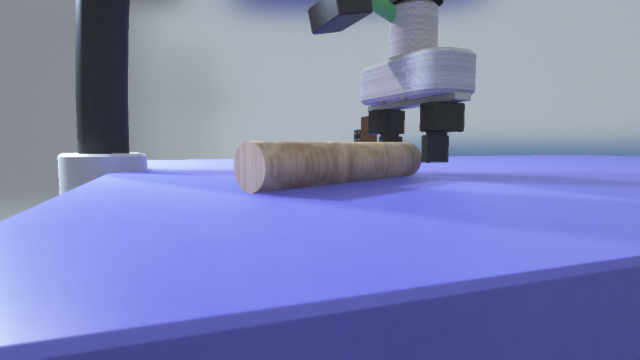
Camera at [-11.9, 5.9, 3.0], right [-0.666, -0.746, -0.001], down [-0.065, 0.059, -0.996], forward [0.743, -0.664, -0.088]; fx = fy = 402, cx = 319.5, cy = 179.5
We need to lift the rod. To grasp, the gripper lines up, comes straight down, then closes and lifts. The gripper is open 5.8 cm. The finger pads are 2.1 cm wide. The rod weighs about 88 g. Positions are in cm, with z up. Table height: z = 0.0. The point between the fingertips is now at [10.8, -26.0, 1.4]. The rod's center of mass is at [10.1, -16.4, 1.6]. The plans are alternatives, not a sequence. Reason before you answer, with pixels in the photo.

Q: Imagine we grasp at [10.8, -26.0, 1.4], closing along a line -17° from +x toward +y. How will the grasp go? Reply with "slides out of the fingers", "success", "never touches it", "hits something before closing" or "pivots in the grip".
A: Open fingertips: [392, 159] and [431, 162]
Their height above the table: 1.4 cm
Way in: clear.
The fingers overlap it by 1.8 cm from their tips.
They meet a corner or a slope.
That's too steep for friction to hold.
Answer: slides out of the fingers

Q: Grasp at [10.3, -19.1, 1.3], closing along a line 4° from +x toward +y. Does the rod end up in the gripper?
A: Open fingertips: [340, 164] and [395, 166]
Their height above the table: 1.3 cm
Way in: clear.
The fingers overlap it by 1.9 cm from their tips.
Width at the pads: 3.2 cm
Once gripped, the pads press on it head-on.
Weight: about 88 g
Center of mass: [344, 162], 2.7 cm horizontally from the middle of where it's gripped
The pads can hold that.
Answer: Yes.

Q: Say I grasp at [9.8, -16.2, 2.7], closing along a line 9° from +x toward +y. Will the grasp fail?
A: Open fingertips: [317, 148] and [378, 148]
Their height above the table: 2.7 cm
Way in: clear.
The fingers overlap it by 0.5 cm from their tips.
They meet a corner or a slope.
That's too steep for friction to hold.
Answer: Yes.

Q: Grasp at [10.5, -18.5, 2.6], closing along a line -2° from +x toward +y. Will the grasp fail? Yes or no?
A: Open fingertips: [335, 148] and [385, 149]
Their height above the table: 2.6 cm
Way in: clear.
The fingers overlap it by 0.6 cm from their tips.
They meet a corner or a slope.
That's too steep for friction to hold.
Answer: Yes

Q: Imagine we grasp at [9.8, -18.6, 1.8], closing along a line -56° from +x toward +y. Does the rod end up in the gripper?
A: Open fingertips: [361, 160] and [371, 157]
Their height above the table: 1.8 cm
Way in: a finger hits the rod at [382, 142].
Answer: No

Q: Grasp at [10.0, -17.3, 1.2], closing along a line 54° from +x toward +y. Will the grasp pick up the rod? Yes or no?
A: Open fingertips: [316, 167] and [389, 166]
Their height above the table: 1.2 cm
Way in: a finger hits the rod at [316, 145].
Answer: No
